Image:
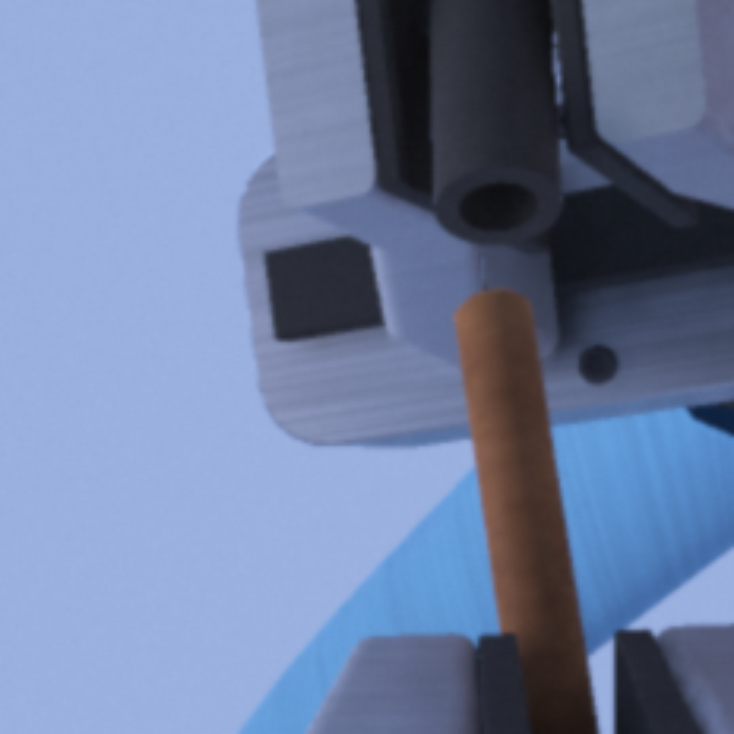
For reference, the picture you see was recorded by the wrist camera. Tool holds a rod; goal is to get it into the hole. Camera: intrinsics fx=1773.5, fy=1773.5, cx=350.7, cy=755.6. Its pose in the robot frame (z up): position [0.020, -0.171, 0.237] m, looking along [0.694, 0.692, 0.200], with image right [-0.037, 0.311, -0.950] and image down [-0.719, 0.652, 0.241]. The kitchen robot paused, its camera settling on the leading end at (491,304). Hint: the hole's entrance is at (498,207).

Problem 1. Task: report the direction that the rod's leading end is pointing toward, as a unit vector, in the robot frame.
[0.88, -0.47, -0.07]
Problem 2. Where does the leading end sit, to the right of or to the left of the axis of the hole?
left
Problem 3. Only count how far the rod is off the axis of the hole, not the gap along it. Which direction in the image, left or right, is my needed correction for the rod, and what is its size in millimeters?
Right, 0.6 mm
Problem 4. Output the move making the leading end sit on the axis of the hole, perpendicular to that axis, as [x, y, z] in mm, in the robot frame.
[2.6, 5.7, 0.4]
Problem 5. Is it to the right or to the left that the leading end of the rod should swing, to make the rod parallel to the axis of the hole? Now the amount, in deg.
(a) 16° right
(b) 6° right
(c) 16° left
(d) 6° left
b
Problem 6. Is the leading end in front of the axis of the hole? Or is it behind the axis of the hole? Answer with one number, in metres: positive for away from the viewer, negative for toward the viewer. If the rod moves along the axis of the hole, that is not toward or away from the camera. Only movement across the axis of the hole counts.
-0.0062
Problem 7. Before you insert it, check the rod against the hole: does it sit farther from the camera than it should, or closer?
Closer
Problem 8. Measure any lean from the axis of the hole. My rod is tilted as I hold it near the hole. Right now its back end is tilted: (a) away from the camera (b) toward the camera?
a
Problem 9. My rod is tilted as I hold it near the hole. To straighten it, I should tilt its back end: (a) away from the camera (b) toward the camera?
b
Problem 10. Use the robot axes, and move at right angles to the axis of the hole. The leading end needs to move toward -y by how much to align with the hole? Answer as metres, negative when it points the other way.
-0.0057
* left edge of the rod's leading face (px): (462,308)
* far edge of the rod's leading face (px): (492,319)
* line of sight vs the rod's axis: 61°
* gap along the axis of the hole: 0.0112 m
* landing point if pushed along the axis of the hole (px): (485,147)
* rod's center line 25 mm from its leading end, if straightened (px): (505,696)
